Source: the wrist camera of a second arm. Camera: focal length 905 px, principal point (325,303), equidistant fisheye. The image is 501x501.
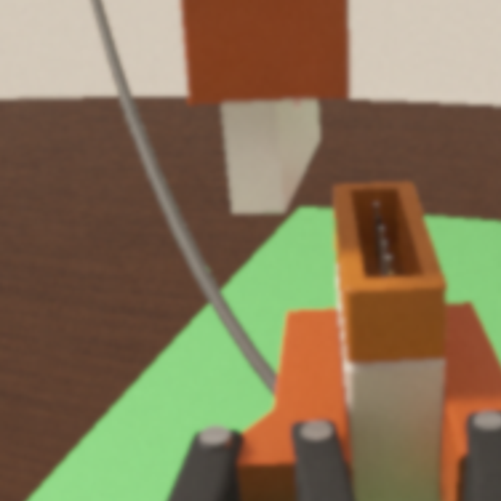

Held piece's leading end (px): (280,173)
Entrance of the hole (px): (382,227)
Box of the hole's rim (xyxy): [349, 187, 424, 278]
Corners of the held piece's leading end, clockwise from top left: (277,141), (320,140), (284,214), (232,214)
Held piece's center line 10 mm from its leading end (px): (276,119)
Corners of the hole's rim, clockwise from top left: (349,189), (397,187), (424,276), (364,278)
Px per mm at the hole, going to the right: 5.8
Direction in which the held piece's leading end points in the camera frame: [0.06, 0.89, 0.46]
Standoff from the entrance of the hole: 7.0 mm
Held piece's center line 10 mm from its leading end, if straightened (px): (277,119)
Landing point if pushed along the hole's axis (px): (283,210)
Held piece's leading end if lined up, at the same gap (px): (382,189)

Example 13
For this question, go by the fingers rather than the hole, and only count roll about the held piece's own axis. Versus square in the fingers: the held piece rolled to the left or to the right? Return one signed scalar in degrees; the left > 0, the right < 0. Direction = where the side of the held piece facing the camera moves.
9.7

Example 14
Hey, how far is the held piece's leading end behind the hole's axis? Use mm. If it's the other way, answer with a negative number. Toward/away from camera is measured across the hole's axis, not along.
10.1

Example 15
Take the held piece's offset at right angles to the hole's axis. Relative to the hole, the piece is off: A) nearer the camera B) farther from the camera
B

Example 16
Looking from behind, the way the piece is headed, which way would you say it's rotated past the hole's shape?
Clockwise.

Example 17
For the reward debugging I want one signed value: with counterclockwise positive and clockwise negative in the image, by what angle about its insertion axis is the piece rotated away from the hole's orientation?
-9.7°
